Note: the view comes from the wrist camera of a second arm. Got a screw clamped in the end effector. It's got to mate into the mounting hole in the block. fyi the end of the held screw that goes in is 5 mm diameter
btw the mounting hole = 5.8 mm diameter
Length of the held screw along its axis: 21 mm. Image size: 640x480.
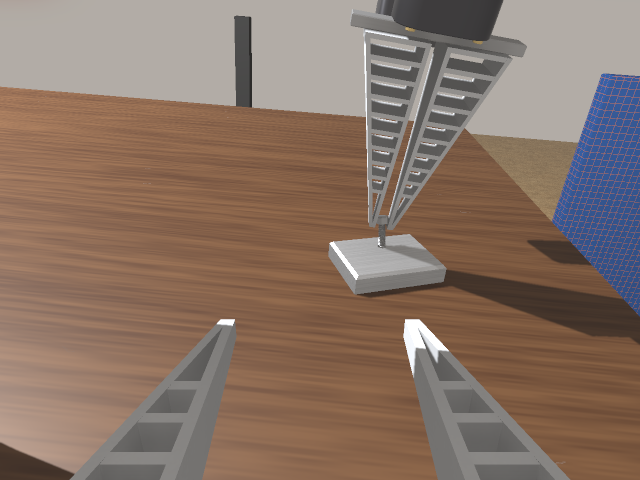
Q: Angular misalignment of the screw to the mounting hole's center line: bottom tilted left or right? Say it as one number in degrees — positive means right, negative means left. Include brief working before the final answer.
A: Bottom at [381, 245]
20 mm back along its center line: [382, 217]
If it were straight, that would be at [385, 219]
The difference has a component of 3.9 px left
At about 1.49 px/mm, that's 3.9 / 1.49 = 2.6 mm
Its tail end leans asin(2.6 / 20) = 7° that way, so its bottom points right
Answer: 7
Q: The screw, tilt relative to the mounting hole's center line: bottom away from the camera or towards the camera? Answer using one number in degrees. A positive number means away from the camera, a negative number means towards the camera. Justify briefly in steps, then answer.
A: Bottom at [381, 245]
20 mm back along its center line: [382, 217]
If it were straight, that would be at [385, 219]
The difference has a component of 1.6 px away from the camera
At about 0.6 px/mm, that's 1.6 / 0.6 = 2.7 mm
Its tail end leans asin(2.7 / 20) = 8° that way, so its bottom points towards the camera
Answer: -8
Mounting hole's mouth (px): [381, 246]
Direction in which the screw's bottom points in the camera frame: [0.04, 0.95, 0.31]
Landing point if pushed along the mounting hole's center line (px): [381, 246]
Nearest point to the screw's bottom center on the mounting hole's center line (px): [381, 245]
